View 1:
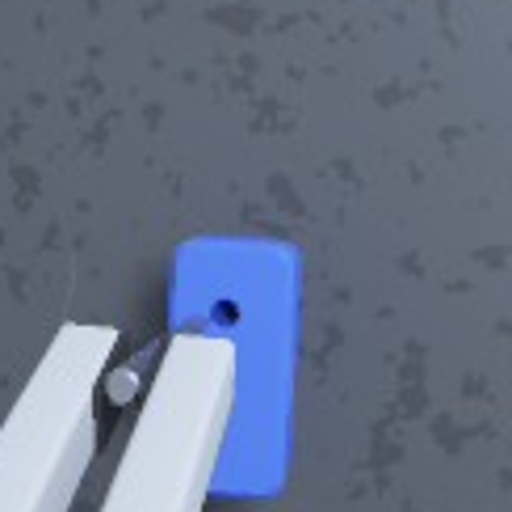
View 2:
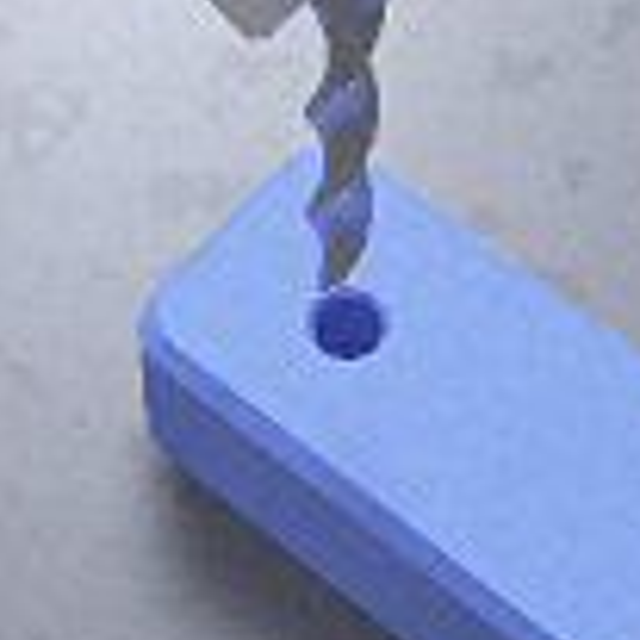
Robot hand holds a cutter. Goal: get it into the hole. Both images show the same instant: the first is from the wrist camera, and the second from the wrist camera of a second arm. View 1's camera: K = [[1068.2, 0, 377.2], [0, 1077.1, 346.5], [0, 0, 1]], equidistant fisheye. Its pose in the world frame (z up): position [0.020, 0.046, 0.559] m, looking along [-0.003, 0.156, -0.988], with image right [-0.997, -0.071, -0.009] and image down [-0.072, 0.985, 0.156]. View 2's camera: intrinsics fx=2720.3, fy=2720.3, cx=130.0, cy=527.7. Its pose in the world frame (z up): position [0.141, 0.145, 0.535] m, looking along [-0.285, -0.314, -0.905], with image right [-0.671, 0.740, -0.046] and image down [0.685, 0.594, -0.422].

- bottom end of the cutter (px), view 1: [201, 324]
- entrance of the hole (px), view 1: [223, 314]
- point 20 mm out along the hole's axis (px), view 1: [208, 327]
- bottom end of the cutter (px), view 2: [334, 265]
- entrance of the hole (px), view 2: [348, 324]
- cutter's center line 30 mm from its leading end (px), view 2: [344, 42]
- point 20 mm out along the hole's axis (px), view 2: [355, 197]
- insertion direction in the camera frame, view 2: [0.05, 0.42, 0.91]
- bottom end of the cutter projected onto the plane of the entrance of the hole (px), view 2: [331, 348]
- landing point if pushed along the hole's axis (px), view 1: [211, 315]
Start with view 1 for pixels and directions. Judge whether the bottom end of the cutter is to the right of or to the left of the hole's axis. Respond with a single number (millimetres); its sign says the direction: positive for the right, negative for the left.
-2.6
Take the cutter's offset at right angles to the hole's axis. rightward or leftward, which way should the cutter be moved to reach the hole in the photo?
rightward
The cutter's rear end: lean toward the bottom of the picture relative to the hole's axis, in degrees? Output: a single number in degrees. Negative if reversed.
0
